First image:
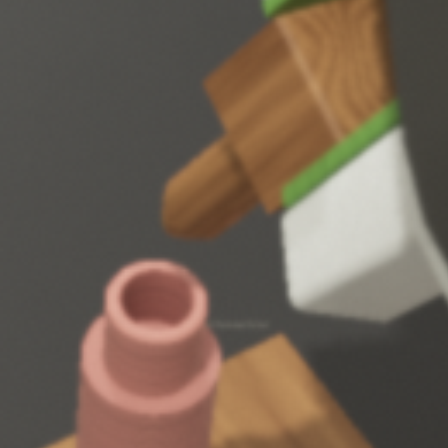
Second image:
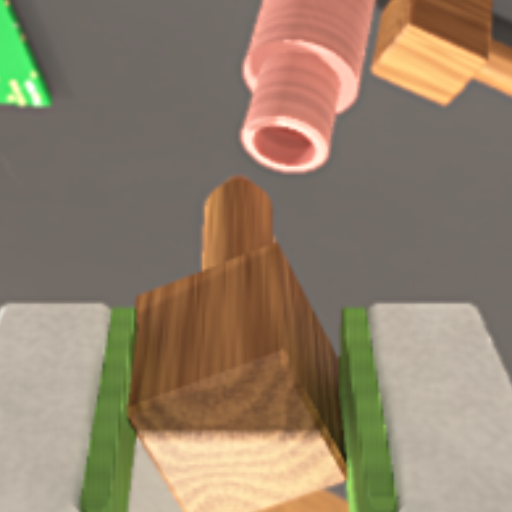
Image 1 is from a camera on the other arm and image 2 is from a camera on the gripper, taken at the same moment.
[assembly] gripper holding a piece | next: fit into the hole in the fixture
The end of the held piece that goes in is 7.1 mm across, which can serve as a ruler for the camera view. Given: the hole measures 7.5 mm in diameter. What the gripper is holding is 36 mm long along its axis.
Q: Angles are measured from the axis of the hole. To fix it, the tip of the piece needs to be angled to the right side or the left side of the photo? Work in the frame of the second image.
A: It needs to be angled to the right side.

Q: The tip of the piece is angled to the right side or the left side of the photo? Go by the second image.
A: It is angled to the left side.

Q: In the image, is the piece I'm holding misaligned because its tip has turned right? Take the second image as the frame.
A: No

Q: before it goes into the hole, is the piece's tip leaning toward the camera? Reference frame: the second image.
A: no

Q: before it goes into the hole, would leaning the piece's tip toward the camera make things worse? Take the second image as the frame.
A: no

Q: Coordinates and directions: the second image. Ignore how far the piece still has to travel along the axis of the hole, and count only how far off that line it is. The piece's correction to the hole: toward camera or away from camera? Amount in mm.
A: Away from camera, 1.2 mm.

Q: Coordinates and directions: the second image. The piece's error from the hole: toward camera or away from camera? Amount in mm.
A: Toward camera, 1.2 mm.

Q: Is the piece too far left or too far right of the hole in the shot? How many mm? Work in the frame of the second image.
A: Left, 3.8 mm
